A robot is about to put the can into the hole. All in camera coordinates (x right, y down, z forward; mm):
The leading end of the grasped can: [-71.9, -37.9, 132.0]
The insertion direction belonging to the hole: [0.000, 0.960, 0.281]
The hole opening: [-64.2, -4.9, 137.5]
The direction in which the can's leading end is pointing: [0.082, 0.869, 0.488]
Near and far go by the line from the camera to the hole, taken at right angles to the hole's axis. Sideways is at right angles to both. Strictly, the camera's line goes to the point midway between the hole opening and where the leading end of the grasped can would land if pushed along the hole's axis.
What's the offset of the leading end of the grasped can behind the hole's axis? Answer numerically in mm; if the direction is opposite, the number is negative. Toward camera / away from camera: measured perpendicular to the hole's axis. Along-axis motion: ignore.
7.0
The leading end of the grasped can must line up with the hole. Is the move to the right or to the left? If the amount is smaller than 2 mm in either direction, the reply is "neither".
Right
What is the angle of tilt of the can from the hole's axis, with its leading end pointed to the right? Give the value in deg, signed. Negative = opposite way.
10
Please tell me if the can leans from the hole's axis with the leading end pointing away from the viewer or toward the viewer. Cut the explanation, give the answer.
Away
